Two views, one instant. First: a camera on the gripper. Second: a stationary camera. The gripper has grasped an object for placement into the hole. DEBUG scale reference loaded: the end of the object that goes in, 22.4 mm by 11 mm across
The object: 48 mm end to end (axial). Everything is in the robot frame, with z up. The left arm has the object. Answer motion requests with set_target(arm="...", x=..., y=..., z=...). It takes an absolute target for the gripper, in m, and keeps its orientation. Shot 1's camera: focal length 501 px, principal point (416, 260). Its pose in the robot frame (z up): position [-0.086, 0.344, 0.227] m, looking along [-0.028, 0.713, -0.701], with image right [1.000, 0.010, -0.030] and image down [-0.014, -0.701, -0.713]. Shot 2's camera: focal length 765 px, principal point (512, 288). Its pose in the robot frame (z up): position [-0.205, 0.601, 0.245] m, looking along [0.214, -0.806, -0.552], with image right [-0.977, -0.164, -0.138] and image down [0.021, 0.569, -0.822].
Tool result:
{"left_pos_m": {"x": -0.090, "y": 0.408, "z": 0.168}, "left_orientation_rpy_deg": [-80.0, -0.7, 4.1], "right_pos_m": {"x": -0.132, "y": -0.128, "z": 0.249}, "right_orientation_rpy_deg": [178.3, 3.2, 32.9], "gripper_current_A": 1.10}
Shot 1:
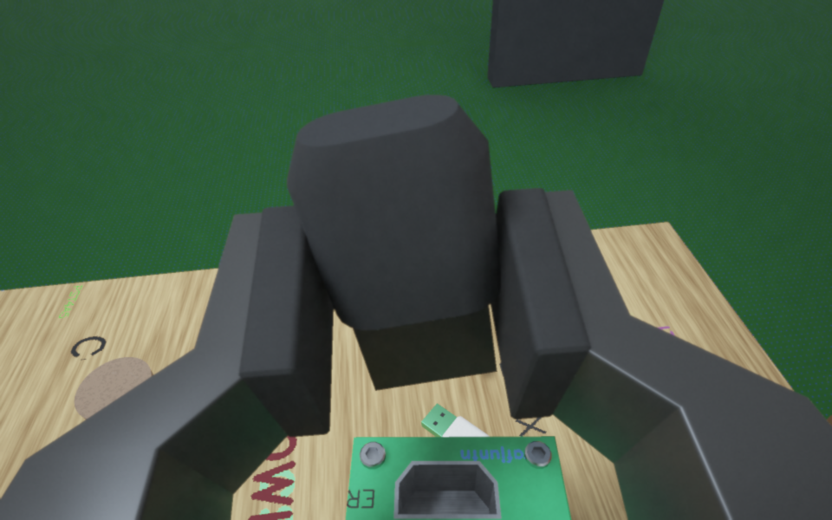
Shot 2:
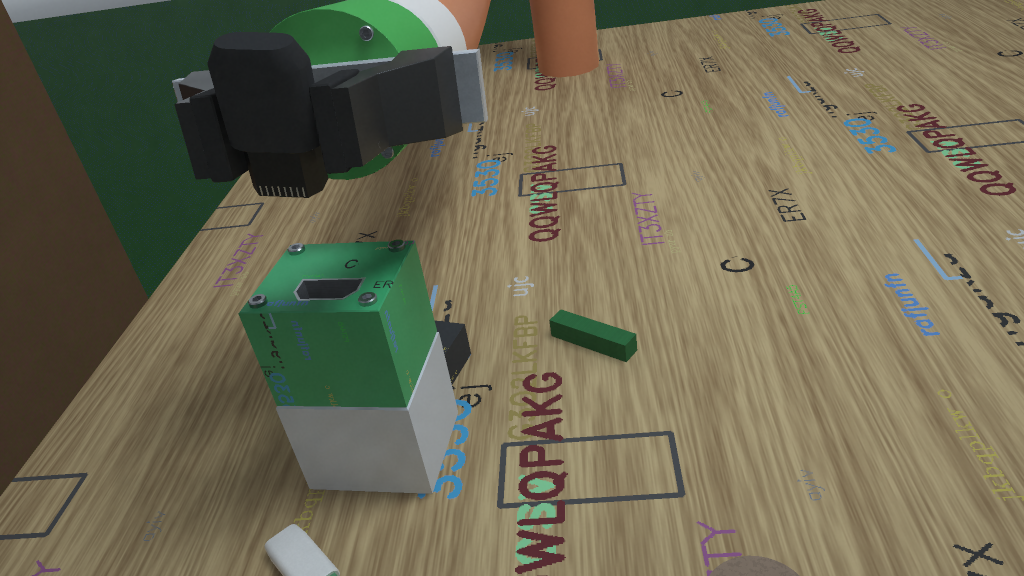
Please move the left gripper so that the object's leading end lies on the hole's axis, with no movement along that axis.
set_target(arm="left", x=-0.087, y=0.401, z=0.168)
